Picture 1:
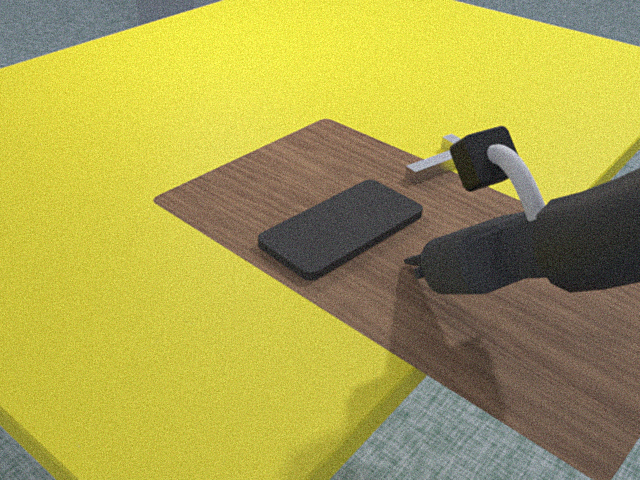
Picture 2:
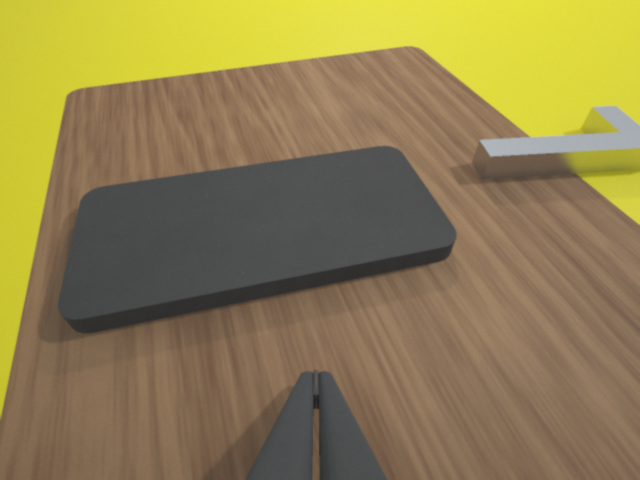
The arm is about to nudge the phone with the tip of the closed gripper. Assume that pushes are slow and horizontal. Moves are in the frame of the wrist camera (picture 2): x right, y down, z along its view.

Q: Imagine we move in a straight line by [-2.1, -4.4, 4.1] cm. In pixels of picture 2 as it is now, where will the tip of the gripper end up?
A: [270, 245]

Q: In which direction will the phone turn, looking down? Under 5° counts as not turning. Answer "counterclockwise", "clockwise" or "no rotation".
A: no rotation
